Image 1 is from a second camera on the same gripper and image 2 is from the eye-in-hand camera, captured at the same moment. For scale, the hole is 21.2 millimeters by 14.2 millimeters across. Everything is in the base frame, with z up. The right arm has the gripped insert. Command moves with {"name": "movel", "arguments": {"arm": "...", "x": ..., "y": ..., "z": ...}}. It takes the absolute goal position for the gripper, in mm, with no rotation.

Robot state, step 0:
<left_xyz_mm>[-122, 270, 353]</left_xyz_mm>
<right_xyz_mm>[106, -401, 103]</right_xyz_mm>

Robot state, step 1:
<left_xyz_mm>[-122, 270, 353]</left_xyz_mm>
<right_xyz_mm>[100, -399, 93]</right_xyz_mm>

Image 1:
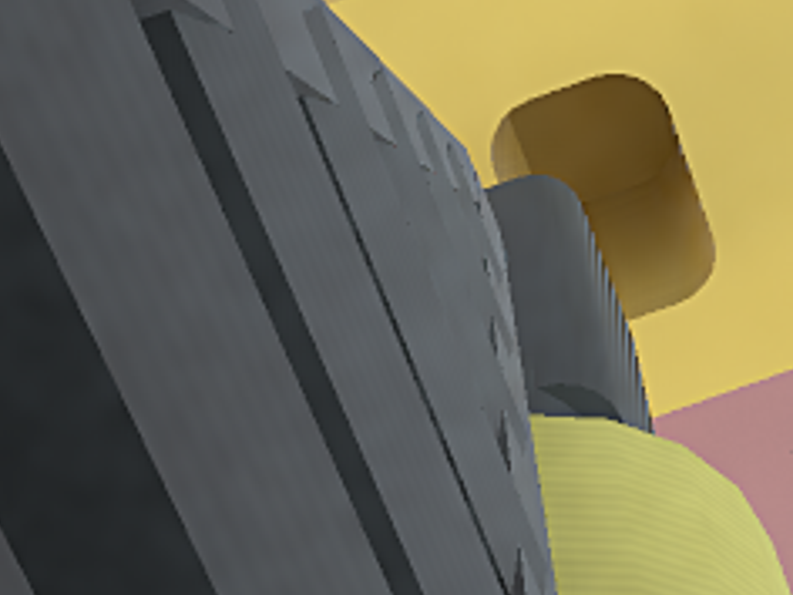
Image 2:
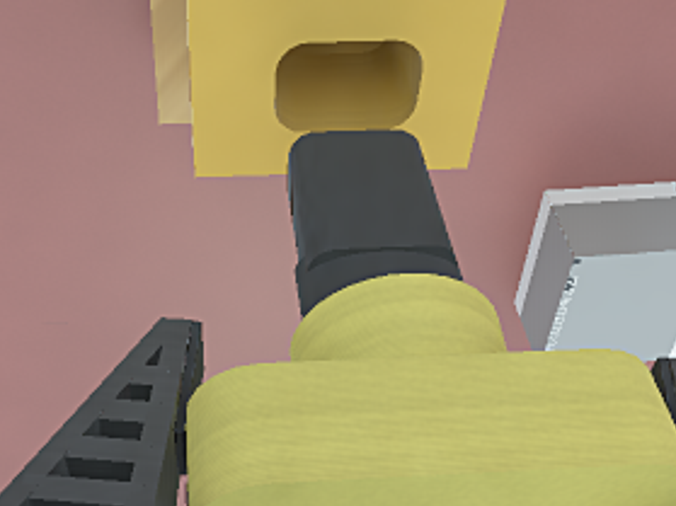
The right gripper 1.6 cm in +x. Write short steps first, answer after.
Now at [100, -399, 93]
Move by [16, 0, 0]
x: 100 + 16 = 116
y: -399 + 0 = -399
z: 93 + 0 = 93
Answer: {"name": "movel", "arguments": {"arm": "right", "x": 116, "y": -399, "z": 93}}

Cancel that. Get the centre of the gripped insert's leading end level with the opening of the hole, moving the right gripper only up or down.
{"name": "movel", "arguments": {"arm": "right", "x": 100, "y": -399, "z": 84}}
